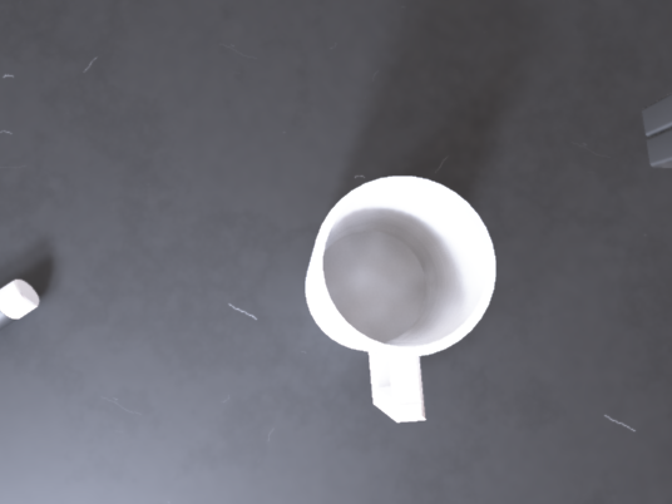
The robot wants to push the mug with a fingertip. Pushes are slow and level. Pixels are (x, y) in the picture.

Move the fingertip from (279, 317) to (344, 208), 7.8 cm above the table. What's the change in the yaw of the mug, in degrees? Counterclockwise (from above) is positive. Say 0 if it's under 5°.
-42

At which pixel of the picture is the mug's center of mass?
(381, 291)

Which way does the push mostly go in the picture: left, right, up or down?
up
